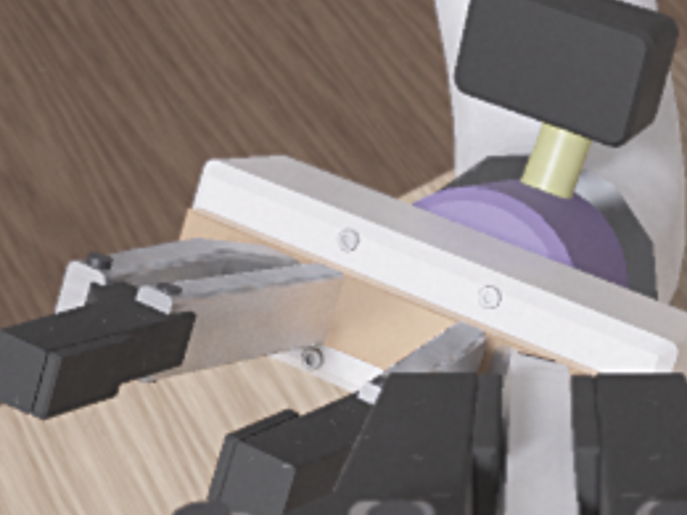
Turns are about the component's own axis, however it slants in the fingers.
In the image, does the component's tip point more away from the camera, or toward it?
away
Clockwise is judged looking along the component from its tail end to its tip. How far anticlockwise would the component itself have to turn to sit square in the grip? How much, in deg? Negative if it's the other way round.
14
